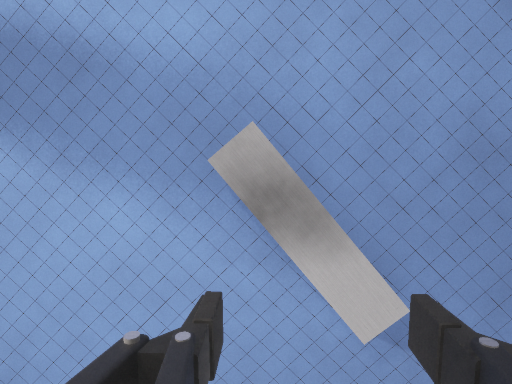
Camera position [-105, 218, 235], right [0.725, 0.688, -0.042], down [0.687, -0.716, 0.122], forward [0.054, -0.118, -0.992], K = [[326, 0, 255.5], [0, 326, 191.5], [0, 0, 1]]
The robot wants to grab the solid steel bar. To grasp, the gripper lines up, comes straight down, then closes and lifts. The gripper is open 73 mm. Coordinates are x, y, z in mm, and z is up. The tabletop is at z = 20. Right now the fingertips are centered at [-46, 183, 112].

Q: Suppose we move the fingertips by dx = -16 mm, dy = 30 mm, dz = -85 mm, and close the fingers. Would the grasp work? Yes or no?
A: No

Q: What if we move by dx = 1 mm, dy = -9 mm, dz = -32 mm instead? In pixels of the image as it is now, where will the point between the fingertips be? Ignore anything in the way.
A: [294, 300]

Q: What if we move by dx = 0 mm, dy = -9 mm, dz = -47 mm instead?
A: [291, 286]

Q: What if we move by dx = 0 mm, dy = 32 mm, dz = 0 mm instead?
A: [373, 263]
